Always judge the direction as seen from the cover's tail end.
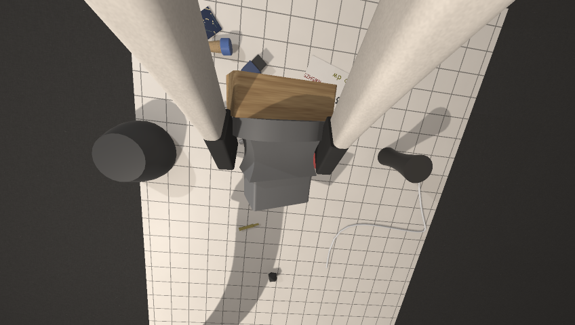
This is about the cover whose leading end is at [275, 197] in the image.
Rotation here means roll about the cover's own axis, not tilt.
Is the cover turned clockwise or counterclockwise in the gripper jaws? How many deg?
counterclockwise, 22°
